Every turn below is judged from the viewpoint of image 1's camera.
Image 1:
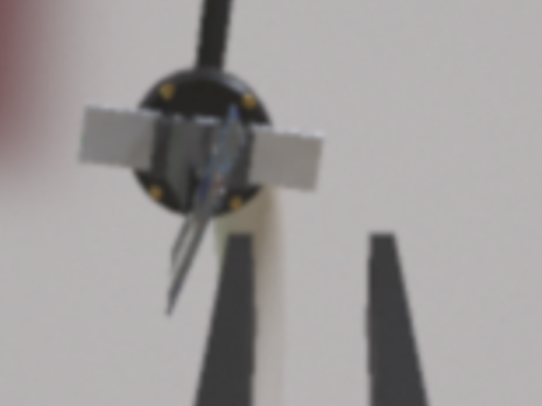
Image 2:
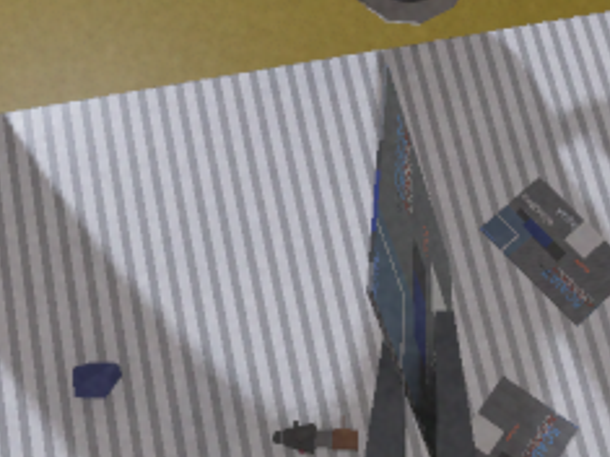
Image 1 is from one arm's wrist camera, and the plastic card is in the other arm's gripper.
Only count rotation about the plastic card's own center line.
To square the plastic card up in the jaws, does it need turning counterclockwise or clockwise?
Counterclockwise
